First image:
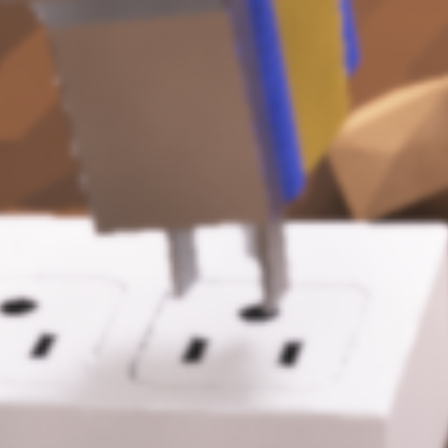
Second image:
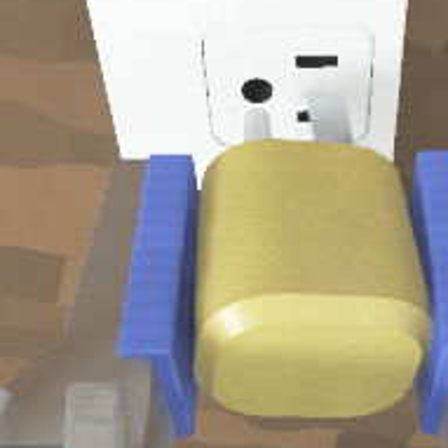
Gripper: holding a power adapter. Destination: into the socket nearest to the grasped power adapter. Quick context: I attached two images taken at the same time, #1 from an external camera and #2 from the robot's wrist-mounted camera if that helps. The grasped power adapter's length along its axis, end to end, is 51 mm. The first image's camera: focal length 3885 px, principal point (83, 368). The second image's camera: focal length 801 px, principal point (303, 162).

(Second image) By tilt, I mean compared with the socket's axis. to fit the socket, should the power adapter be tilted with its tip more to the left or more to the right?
right
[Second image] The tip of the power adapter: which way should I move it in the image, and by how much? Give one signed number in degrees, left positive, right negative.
-3°
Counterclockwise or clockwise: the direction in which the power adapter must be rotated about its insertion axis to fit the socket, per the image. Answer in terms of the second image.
counterclockwise
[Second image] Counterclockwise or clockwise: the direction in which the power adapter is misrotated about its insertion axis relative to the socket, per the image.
clockwise
